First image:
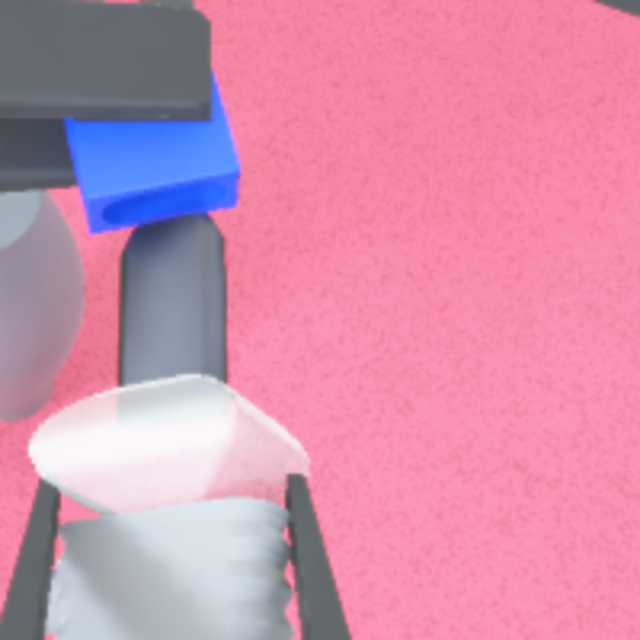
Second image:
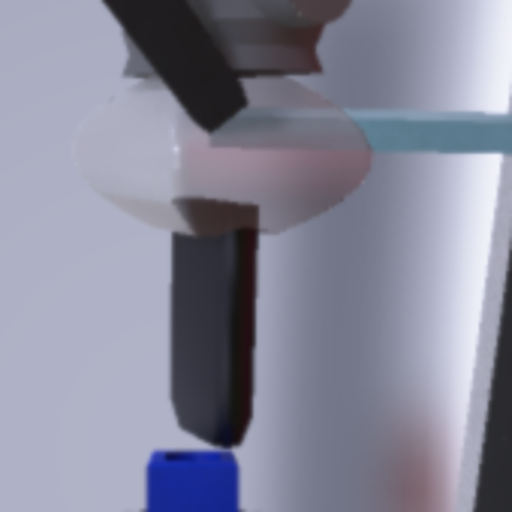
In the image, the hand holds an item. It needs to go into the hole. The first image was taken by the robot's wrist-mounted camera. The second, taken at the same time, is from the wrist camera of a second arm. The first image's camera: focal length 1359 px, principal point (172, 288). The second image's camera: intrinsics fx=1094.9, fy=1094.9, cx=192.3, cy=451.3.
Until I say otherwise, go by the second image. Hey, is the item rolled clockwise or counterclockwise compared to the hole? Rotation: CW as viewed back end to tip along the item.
Counterclockwise
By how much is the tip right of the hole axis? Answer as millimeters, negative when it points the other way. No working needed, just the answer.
+1.9
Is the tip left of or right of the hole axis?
Right
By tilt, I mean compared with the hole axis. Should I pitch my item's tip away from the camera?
No.
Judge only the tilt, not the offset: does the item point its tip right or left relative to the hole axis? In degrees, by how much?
Left, 1°
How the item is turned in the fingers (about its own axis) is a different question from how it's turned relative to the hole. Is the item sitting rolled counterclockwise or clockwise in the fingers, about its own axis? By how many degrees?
Counterclockwise, 27°
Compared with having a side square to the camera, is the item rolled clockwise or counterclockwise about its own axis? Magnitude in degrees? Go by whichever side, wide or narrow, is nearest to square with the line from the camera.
Counterclockwise, 28°
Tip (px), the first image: (171, 225)
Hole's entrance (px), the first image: (163, 203)
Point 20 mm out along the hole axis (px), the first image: (198, 341)
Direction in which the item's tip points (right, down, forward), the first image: [0.00, -0.90, 0.43]
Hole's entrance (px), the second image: (192, 455)
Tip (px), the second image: (209, 435)
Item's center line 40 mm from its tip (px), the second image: (216, 71)
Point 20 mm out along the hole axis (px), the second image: (192, 281)
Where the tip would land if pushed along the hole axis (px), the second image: (209, 455)
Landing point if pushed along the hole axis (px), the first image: (168, 210)
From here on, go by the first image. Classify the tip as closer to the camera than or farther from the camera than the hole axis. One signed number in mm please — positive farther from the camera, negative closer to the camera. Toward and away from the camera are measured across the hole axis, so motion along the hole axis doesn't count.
+2.0
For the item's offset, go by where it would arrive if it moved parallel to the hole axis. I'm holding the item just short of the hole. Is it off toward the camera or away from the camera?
It's off away from the camera.
